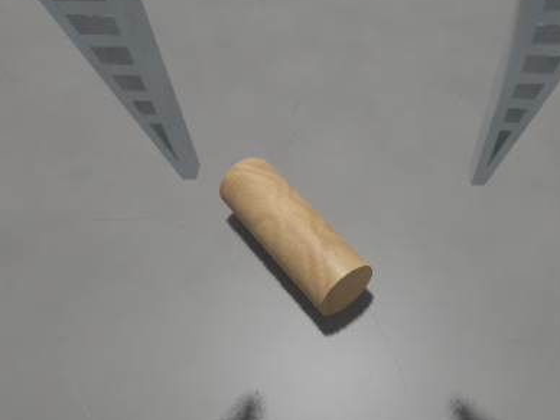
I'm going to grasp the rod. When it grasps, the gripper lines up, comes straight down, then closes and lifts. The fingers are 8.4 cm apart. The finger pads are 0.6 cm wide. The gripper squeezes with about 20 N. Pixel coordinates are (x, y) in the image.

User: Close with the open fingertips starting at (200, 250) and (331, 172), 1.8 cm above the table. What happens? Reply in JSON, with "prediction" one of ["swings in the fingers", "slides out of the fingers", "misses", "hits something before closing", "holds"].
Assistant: {"prediction": "holds"}
